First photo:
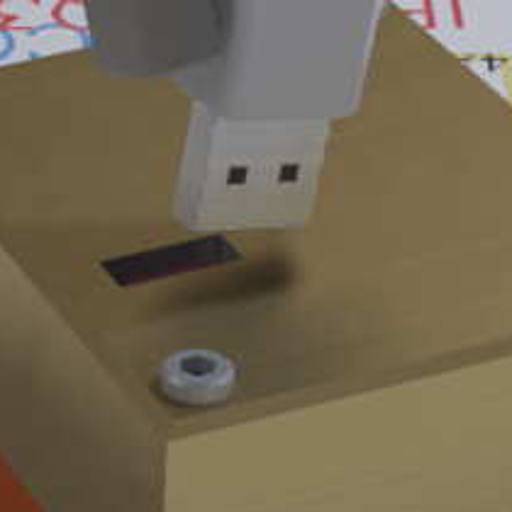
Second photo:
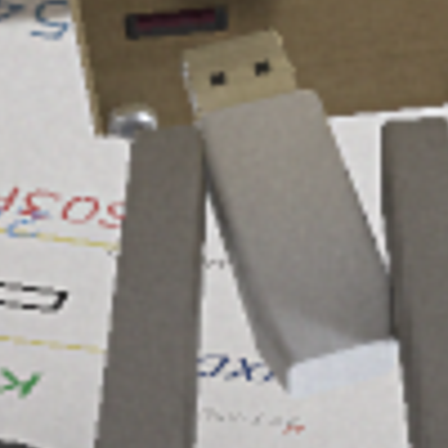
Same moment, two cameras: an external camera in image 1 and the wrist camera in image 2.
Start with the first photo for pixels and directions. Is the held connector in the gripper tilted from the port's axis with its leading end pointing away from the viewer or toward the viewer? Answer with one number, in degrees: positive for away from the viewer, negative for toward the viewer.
-8
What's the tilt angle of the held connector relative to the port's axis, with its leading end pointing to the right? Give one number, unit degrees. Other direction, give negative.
-8
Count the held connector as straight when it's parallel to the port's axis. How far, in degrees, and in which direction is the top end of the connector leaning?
8° to the right
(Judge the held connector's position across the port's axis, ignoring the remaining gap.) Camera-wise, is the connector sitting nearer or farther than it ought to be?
farther
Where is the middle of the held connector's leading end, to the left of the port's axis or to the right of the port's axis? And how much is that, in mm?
right, 6.1 mm
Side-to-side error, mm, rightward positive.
6.1 mm
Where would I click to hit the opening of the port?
(171, 260)
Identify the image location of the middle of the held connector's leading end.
(239, 221)
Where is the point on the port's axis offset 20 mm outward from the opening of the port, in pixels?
(179, 68)
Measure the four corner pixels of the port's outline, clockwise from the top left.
(97, 261), (220, 232), (245, 258), (120, 288)
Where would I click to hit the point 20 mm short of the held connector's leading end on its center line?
(281, 16)
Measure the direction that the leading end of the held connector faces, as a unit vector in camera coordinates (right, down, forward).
[-0.11, 0.86, 0.49]
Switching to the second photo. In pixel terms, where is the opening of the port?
(175, 23)
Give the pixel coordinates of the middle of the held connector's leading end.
(228, 50)
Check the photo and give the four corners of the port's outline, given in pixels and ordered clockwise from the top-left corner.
(122, 15), (226, 5), (228, 31), (126, 40)
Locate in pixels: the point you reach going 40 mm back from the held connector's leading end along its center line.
(328, 330)
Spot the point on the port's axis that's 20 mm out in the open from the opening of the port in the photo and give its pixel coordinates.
(186, 163)
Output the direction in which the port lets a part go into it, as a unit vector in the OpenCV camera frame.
[-0.02, -0.74, 0.67]
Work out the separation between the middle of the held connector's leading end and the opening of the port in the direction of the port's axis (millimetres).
3.6 mm
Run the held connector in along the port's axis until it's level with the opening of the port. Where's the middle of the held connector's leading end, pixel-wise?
(225, 27)
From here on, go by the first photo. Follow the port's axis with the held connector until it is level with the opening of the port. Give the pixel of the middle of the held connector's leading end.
(238, 254)
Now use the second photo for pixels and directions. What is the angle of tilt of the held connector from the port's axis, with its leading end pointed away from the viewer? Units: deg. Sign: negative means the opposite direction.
4
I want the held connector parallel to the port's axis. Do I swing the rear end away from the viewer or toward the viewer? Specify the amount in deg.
away, 4 deg
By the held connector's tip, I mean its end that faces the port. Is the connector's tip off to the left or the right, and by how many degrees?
The left, 11°
